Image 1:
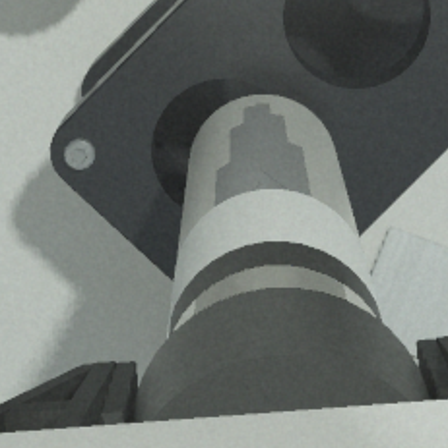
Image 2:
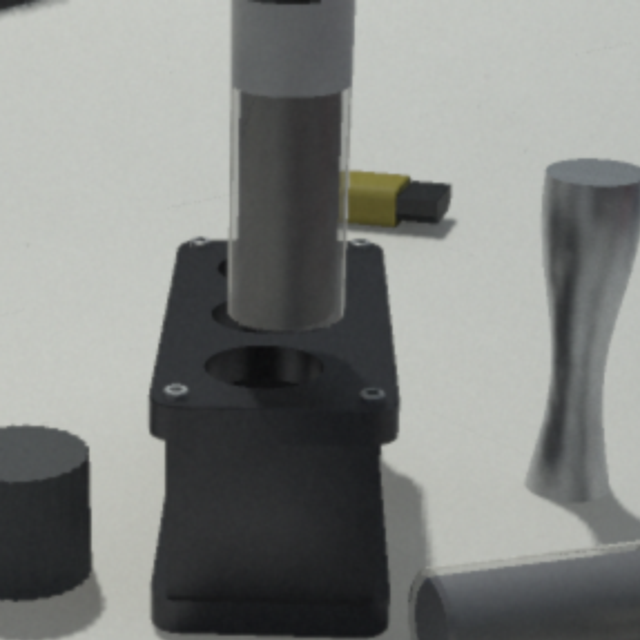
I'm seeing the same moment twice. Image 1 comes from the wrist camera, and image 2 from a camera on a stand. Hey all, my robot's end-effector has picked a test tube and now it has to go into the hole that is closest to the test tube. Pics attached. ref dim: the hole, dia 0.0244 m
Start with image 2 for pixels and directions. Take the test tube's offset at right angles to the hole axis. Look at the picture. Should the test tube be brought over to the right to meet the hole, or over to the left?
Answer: left
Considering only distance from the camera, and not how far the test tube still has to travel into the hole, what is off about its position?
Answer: It is too far from the camera
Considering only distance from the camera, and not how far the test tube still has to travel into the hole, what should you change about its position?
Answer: Move it closer to the camera
